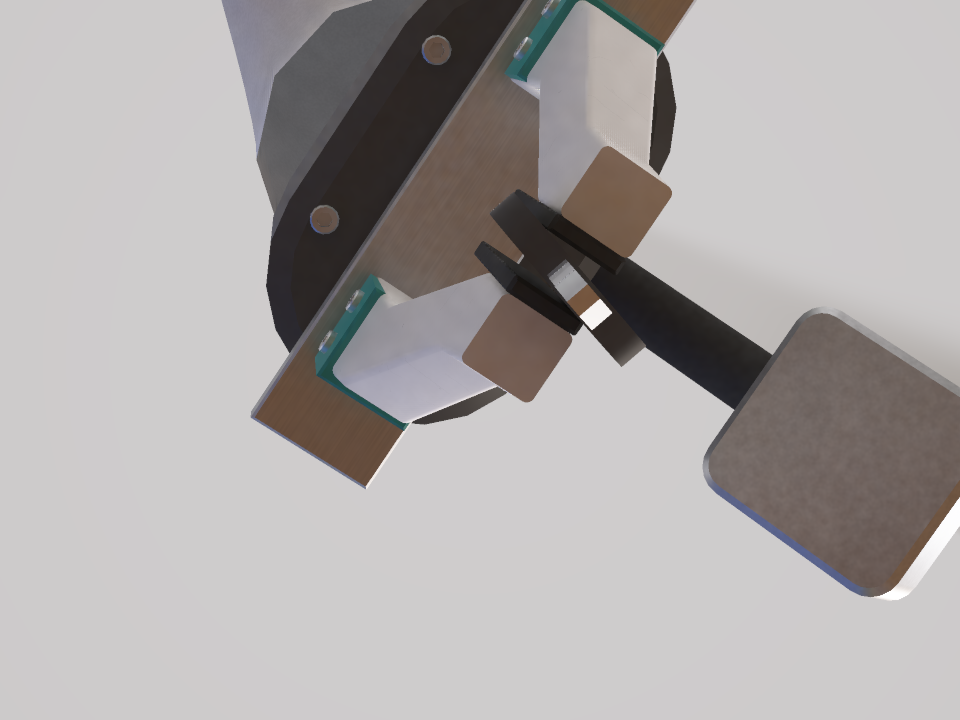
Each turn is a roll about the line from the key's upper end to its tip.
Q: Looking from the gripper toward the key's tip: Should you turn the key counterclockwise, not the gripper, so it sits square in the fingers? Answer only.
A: No
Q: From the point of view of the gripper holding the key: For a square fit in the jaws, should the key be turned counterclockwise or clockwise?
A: Clockwise
